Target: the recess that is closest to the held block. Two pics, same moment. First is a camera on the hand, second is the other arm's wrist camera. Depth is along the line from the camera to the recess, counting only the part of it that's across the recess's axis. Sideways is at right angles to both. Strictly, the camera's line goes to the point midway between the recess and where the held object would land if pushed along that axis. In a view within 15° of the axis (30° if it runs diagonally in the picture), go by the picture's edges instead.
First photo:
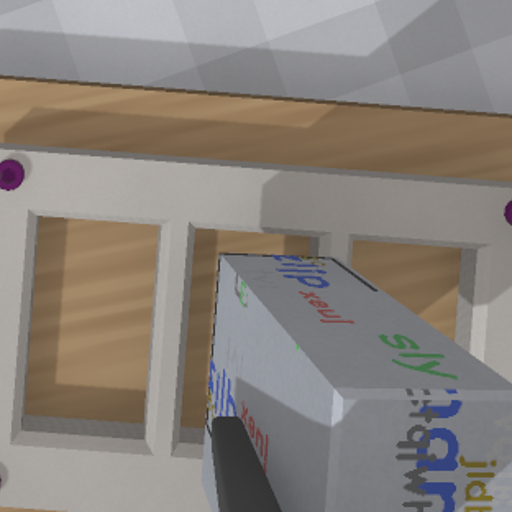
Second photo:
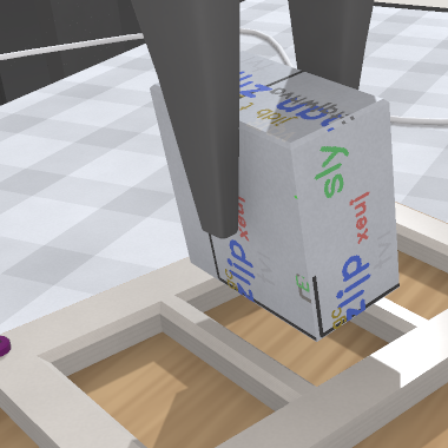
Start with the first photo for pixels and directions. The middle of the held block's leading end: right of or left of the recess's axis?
Right

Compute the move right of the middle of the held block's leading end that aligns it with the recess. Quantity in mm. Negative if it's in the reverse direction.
-1.3

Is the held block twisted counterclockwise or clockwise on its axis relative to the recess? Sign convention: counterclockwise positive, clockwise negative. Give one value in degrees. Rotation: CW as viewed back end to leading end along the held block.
0

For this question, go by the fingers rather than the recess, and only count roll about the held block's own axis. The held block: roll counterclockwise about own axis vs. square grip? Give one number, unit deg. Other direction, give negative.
-6

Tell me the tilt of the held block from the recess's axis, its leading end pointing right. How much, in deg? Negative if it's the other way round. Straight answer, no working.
-6

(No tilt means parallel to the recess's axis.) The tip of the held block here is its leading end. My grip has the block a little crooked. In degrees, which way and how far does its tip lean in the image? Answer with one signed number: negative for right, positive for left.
6°

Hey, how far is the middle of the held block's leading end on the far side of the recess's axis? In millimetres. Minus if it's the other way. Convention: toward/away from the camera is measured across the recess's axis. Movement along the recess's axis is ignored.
-0.9

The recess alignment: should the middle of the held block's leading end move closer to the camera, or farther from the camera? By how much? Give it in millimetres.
0.9 mm farther
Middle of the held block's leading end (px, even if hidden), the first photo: (268, 365)
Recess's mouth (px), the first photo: (251, 344)
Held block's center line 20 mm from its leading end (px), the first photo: (314, 430)
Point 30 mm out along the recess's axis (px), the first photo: (296, 437)
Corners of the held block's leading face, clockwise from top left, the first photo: (221, 255), (330, 259), (314, 473), (204, 474)
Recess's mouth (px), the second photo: (292, 310)
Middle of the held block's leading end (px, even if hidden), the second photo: (291, 277)
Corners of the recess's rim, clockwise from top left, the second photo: (185, 295), (273, 255), (406, 326), (316, 379)
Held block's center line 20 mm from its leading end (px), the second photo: (281, 205)
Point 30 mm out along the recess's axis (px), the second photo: (286, 201)
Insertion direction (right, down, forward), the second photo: [0.00, 0.86, 0.51]
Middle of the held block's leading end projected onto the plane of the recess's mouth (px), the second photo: (294, 313)
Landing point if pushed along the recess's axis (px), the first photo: (254, 338)

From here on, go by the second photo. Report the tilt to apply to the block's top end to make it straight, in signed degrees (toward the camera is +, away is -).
-5°

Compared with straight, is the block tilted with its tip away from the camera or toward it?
It's tilted with its tip away from the camera.

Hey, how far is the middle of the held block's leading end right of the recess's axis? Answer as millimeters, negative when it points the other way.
0.4
